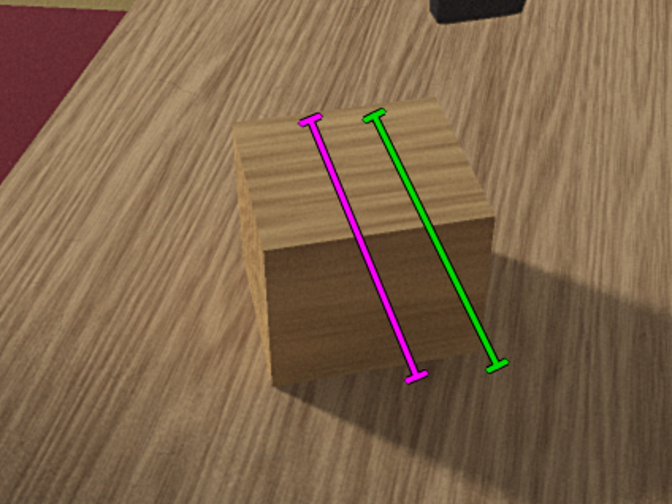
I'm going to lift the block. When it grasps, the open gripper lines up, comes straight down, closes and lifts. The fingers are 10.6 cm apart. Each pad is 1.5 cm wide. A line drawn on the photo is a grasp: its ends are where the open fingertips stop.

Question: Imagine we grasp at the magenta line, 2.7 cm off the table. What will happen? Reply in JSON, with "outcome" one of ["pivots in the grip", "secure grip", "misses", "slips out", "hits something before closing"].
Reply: {"outcome": "secure grip"}
